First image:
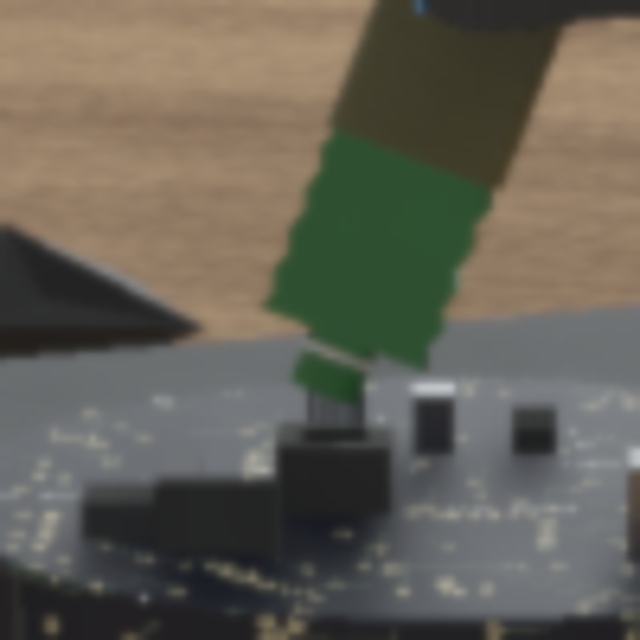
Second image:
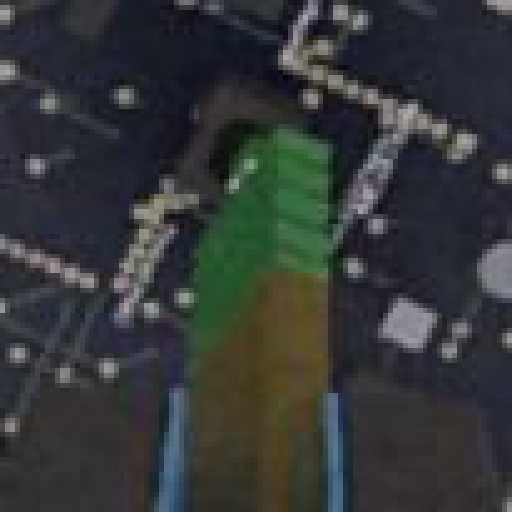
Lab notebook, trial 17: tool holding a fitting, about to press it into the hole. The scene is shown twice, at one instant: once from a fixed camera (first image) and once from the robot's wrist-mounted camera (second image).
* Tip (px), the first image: (322, 393)
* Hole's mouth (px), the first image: (334, 435)
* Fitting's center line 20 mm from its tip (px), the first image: (407, 174)
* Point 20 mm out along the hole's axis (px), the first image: (334, 204)
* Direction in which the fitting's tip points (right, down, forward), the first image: [-0.36, 0.92, 0.13]
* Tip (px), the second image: (262, 162)
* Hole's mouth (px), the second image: (240, 154)
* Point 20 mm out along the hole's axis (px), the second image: (238, 229)
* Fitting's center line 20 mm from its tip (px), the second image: (256, 326)
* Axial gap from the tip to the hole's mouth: 3.3 mm
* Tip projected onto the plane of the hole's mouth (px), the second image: (262, 150)
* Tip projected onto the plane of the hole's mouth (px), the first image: (322, 430)
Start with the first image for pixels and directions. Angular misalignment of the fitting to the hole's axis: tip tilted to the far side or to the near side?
Near side
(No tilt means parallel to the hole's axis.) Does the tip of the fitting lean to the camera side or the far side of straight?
It leans to the camera side, by 8°.
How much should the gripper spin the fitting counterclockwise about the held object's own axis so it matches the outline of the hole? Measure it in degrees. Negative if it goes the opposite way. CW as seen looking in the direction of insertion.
3
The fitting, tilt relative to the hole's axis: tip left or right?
Left
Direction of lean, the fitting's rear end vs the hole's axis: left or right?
Right
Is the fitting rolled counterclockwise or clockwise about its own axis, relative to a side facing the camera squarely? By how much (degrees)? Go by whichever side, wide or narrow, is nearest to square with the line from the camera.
Unclear from this view: probably between 13° clockwise and 29° counterclockwise. I'd look again from closer, or from another side.
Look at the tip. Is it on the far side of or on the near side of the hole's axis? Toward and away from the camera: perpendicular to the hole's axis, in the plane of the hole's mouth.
Far side
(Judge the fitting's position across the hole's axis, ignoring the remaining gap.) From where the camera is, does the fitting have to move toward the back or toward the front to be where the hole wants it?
front
